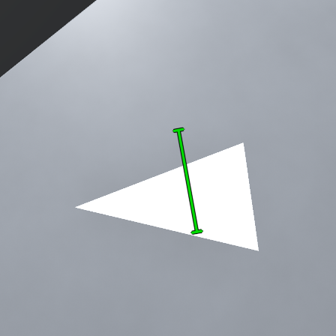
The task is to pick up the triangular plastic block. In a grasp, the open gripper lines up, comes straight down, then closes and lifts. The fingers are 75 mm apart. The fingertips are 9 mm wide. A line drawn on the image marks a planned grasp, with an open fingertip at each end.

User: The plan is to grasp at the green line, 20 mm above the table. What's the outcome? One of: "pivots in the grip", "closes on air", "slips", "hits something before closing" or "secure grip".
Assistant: hits something before closing
